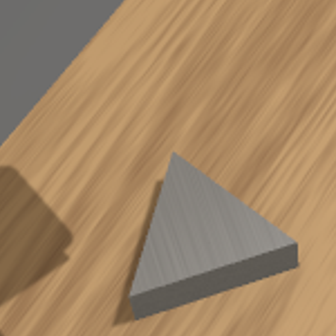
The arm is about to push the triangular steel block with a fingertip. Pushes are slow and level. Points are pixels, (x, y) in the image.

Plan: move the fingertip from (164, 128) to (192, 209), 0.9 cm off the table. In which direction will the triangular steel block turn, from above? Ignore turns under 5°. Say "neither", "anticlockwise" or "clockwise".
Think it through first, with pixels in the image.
In the image, it goes mostly down.
The center of mass is at (202, 240).
The push's line passes through the center of mass.
Pushing down, through the center of mass, slides it with almost no turn.
Answer: neither
